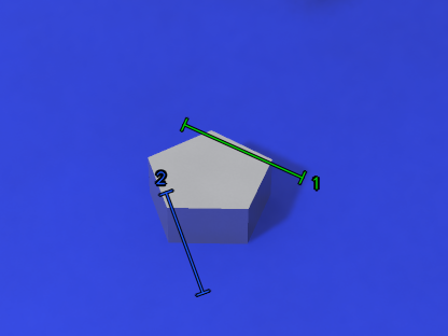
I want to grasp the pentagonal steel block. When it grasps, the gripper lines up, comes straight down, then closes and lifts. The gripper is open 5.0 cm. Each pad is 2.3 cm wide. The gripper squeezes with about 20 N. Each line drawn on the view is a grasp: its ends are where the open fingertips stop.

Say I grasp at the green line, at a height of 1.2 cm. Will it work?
Yes
